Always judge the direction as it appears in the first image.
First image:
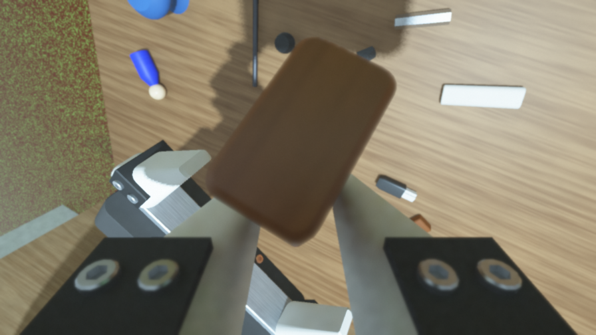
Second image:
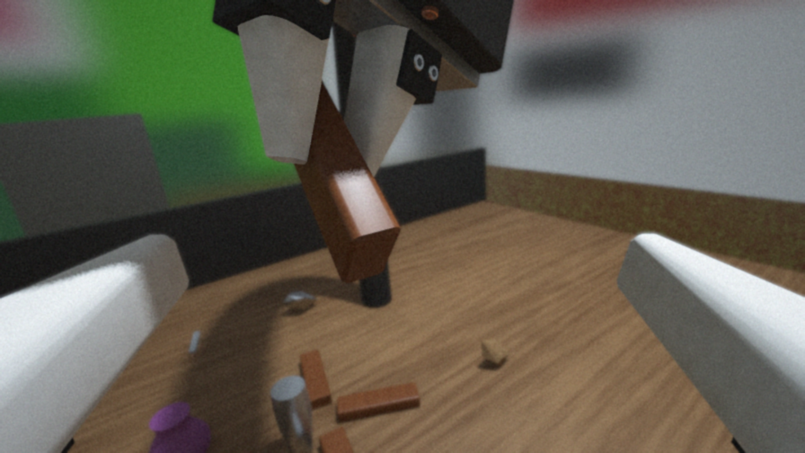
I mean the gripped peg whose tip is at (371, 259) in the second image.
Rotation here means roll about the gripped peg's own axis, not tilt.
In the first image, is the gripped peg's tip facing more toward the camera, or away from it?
Away
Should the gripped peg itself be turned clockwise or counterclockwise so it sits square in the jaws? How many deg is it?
31° counterclockwise
